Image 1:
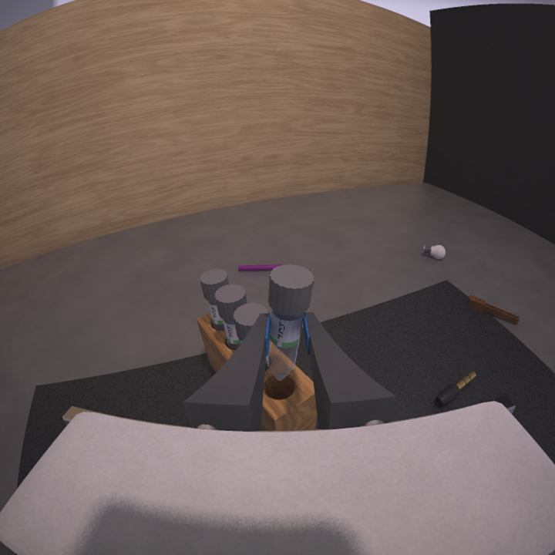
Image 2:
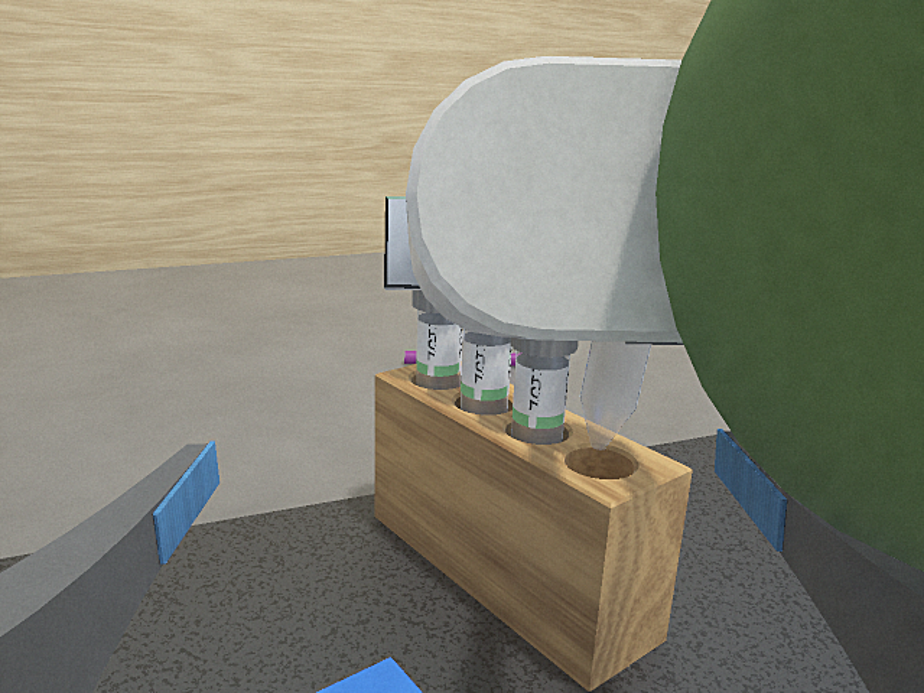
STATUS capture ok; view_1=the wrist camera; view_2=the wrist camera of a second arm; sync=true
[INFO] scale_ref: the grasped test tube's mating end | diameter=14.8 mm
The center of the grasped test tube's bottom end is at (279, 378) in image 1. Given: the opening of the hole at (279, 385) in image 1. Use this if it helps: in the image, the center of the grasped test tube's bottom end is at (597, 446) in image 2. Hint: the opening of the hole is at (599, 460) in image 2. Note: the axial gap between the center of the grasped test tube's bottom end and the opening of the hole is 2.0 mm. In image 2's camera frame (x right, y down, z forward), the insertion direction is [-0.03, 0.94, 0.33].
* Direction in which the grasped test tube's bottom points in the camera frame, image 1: [-0.07, 0.83, 0.55]
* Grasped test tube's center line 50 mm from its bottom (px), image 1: (287, 313)
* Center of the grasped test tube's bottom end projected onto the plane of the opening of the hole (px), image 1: (279, 380)
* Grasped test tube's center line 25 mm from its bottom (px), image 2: (617, 360)

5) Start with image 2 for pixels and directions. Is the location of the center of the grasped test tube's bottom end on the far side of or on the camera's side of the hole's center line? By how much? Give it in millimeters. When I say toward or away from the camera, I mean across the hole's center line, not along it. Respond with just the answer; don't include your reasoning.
Far side, 4 mm

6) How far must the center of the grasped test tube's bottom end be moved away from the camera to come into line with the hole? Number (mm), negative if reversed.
-4
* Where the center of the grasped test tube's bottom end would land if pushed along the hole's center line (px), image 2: (597, 453)

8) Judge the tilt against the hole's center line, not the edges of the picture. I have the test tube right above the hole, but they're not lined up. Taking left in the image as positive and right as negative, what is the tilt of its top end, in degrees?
-6°

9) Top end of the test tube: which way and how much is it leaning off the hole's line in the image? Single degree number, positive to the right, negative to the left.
6°

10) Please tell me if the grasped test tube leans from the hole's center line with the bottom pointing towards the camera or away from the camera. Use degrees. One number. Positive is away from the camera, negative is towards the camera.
-2

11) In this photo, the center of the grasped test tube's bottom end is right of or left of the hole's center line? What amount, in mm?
Left, 1 mm
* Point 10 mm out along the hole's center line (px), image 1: (278, 375)
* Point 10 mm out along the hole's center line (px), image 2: (603, 426)
